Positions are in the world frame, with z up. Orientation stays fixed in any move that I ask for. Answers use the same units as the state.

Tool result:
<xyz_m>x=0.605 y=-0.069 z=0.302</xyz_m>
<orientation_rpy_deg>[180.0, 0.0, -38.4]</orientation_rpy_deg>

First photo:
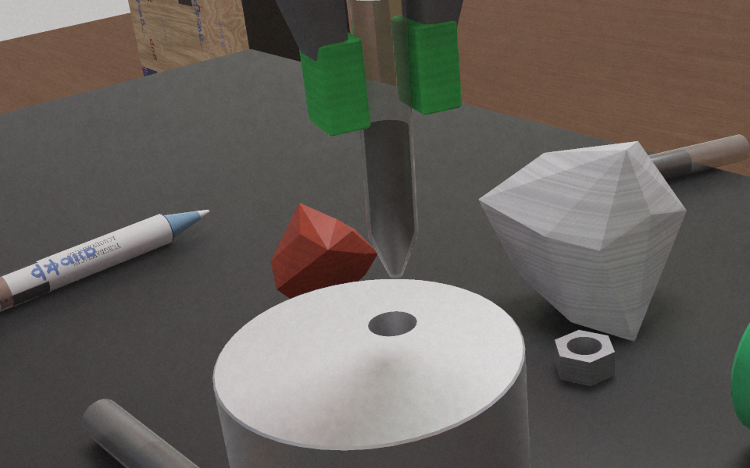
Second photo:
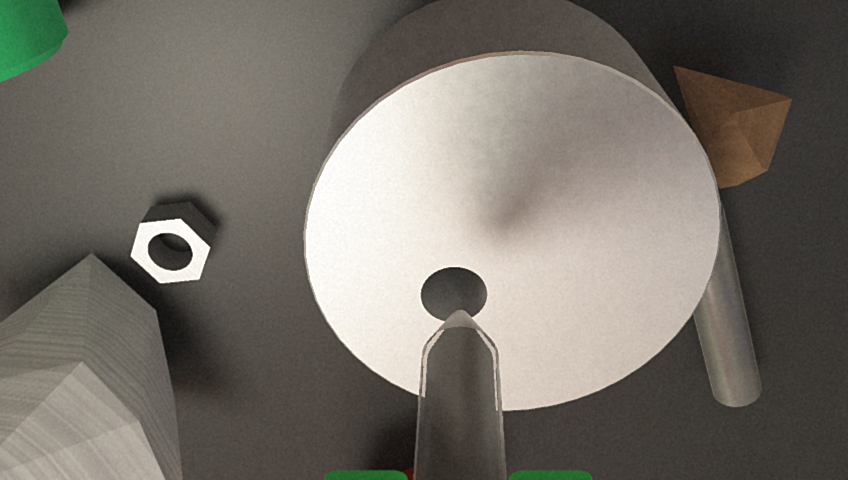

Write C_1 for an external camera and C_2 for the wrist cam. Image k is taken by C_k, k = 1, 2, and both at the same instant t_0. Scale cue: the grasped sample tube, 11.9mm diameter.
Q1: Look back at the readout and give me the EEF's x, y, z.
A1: x=0.605 y=-0.069 z=0.302
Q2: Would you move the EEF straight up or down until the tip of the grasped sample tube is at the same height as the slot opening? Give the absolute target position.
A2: x=0.605 y=-0.069 z=0.285
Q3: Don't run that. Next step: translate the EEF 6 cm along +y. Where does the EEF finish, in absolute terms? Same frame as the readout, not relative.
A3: x=0.605 y=-0.009 z=0.302
